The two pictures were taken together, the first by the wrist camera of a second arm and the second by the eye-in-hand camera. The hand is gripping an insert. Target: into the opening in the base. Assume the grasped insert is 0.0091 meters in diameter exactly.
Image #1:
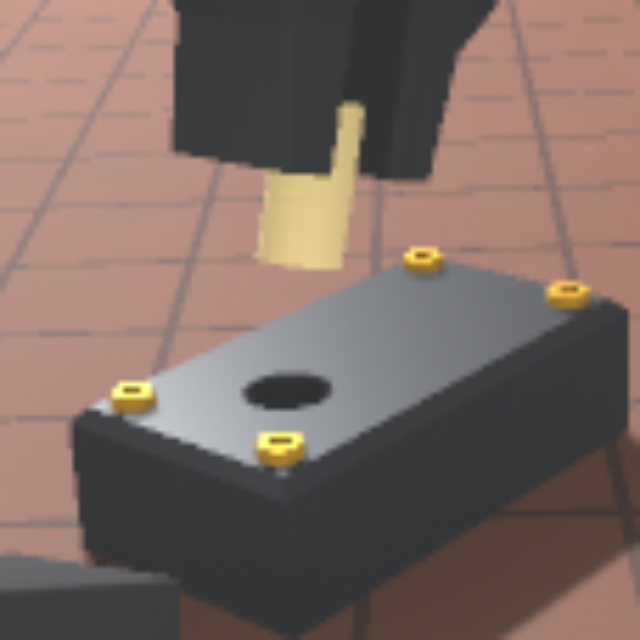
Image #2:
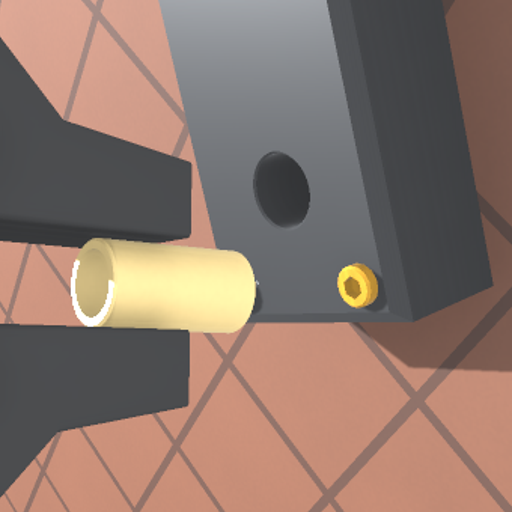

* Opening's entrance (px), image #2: [280, 191]
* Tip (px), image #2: [229, 292]

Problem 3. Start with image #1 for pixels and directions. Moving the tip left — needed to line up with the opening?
Yes

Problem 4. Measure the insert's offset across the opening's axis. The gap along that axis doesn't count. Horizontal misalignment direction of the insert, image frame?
right
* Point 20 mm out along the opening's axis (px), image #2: [161, 225]
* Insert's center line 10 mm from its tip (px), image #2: [153, 287]

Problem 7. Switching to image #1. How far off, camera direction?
13.5 mm too close to the camera.
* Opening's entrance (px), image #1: [287, 391]
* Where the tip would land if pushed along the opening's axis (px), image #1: [309, 439]
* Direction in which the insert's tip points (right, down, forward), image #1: [-0.13, 0.98, 0.14]

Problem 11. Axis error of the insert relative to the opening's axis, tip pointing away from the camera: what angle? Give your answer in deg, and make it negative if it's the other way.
-14
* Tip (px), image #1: [298, 263]
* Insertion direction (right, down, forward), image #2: [0.76, -0.29, 0.58]
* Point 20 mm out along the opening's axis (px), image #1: [277, 229]
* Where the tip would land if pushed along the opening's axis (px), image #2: [353, 247]
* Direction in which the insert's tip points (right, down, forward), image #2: [0.81, 0.03, 0.58]

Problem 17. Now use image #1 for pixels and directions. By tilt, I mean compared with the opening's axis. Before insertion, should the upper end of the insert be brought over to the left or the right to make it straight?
left

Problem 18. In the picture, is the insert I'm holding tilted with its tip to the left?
Yes

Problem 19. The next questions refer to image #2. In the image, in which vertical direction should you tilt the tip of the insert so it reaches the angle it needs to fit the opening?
Up

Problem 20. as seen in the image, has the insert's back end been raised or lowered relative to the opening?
it's been raised.
